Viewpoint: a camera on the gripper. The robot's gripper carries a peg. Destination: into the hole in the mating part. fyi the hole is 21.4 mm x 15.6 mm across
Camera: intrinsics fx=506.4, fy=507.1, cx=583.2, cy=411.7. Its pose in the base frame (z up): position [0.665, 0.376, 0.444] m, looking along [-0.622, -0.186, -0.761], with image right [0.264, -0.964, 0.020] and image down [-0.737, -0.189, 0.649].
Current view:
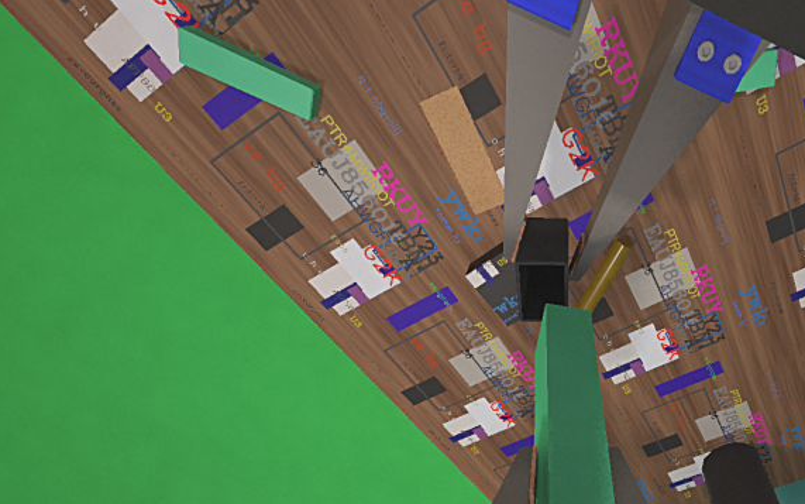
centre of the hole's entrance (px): (542,293)
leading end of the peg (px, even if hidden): (562,330)
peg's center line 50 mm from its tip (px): (567,439)
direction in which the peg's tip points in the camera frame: [-0.06, -0.71, 0.70]
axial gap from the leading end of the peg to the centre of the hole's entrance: 12 mm
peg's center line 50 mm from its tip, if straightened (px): (559,431)
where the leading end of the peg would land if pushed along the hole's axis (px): (562,312)
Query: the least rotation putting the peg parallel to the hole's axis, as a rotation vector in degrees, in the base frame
[-3, 3, 0]
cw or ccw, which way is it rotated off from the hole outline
cw
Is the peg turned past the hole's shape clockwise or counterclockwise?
clockwise
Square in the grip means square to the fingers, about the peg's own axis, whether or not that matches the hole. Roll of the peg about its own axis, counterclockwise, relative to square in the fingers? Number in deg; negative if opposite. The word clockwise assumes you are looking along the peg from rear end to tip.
-12
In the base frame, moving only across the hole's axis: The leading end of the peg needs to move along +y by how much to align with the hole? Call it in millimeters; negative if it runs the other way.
9
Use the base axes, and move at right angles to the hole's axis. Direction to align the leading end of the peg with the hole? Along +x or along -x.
+x
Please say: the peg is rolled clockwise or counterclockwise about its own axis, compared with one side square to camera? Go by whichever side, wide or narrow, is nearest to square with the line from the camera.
clockwise
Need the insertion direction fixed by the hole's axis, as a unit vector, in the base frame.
[0.02, 0.01, -1.00]
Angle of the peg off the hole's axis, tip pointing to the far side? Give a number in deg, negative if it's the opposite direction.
-4
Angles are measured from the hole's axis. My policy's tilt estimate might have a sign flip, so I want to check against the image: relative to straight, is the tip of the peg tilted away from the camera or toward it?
The tip is tilted toward the camera.
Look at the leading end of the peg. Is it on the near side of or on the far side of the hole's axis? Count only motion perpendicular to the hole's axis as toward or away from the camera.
far side
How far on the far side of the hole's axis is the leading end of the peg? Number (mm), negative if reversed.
7
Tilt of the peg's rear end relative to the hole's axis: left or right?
right
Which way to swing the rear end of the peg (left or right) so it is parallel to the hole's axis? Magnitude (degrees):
left, 3°
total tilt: 5°
